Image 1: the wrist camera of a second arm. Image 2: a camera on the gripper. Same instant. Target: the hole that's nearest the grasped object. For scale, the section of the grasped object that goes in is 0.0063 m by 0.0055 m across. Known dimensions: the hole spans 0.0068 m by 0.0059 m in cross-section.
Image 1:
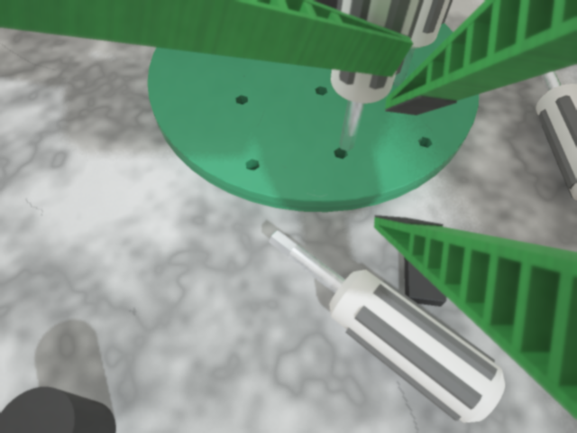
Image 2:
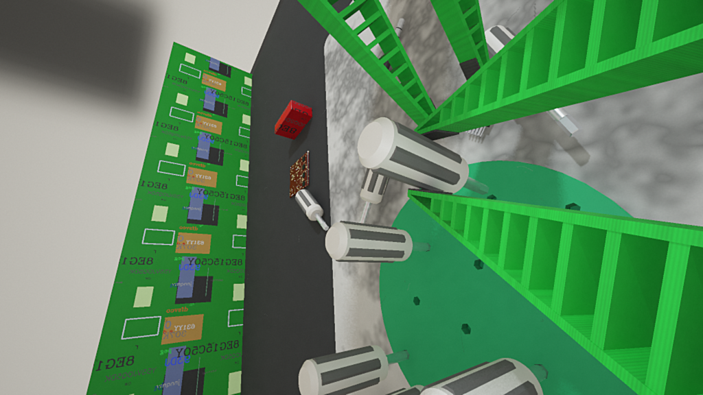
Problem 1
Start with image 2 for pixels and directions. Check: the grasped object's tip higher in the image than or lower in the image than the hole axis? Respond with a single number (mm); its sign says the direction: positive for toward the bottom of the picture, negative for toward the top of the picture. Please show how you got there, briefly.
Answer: Leading end at (484, 189), hole at (491, 199)
Gap along the axis ≈ 10.1 mm
Pushed straight in, it lands at (492, 192)
Its miss has a component of 7.1 px toward the top of the picture
Scale that way ≈ 1.66 px/mm
Offset = 7.1 / 1.66 = 4.3 mm
Answer: -4.3

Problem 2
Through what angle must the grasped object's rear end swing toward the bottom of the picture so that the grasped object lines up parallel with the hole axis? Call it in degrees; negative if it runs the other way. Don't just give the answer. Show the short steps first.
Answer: Leading end at (484, 189)
50 mm back along its center line: (432, 167)
If it were straight, that would be at (430, 172)
The difference has a component of 4.9 px toward the top of the picture
At about 2.12 px/mm, that's 4.9 / 2.12 = 2.3 mm
Its rear end leans asin(2.3 / 50) = 3° that way, so its leading end points toward the bottom of the picture
Answer: 3

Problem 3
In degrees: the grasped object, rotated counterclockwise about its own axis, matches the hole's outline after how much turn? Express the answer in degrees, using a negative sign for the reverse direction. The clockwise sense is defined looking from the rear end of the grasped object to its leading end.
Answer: 0

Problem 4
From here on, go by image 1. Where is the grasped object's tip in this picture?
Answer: (346, 145)

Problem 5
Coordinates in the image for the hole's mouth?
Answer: (340, 153)

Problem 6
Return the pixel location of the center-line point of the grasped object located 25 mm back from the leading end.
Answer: (356, 102)

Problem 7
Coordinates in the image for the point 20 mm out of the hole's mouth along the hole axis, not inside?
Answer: (346, 121)

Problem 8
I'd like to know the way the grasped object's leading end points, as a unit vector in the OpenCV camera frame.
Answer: [-0.02, 0.47, 0.88]

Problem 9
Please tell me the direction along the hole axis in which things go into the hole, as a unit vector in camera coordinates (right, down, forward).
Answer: [-0.01, 0.51, 0.86]

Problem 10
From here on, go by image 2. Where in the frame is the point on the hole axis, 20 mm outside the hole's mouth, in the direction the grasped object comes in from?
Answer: (473, 194)

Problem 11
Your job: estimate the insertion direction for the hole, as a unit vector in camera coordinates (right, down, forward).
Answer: [0.80, 0.16, 0.57]

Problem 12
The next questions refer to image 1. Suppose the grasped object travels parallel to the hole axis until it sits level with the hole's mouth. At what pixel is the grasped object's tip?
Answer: (343, 160)

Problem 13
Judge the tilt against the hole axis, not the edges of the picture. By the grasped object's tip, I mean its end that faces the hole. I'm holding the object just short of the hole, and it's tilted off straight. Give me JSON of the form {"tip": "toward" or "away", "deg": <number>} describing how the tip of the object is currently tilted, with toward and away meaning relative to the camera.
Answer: {"tip": "away", "deg": 3}

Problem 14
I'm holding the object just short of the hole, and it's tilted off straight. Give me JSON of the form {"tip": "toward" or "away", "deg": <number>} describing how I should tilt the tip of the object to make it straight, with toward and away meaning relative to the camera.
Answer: {"tip": "toward", "deg": 3}
